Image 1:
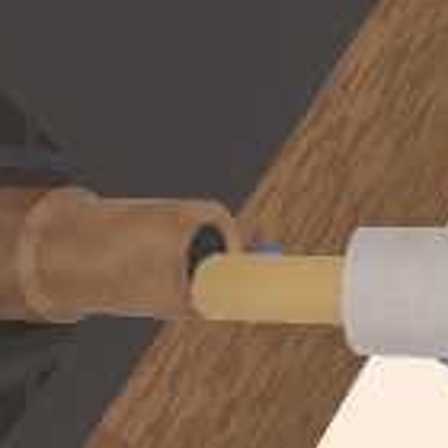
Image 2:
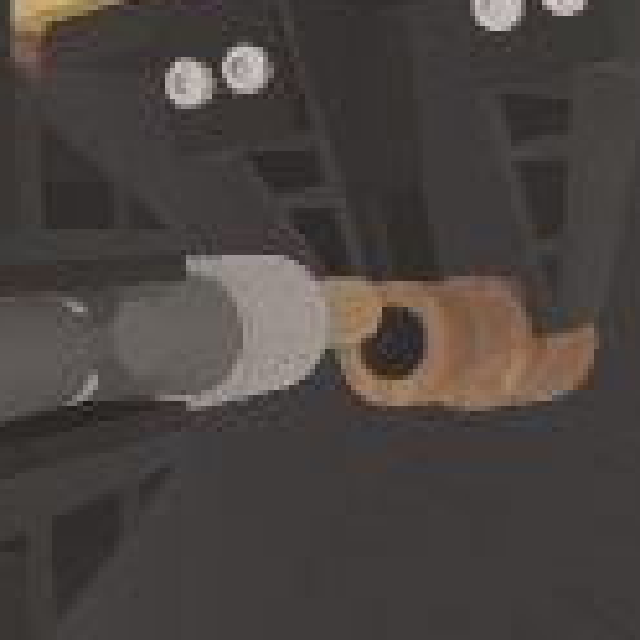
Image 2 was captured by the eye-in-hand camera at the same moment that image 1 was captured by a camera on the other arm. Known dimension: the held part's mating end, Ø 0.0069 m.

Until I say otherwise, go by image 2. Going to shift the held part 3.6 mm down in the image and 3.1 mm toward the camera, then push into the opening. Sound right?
Not yet. Tilt the held part's rear end 5.0° up in the image, pivoting on its leading end. Then make that move, and slide it straight in.
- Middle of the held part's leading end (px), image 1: [206, 286]
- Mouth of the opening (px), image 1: [208, 259]
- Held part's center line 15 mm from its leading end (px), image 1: [340, 289]
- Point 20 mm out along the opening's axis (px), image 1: [373, 266]
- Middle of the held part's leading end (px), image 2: [356, 308]
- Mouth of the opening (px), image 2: [392, 342]
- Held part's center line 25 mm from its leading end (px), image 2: [220, 328]
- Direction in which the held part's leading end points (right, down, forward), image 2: [0.26, 0.00, 0.96]
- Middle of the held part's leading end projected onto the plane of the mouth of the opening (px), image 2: [367, 309]
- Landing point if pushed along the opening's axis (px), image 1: [187, 285]
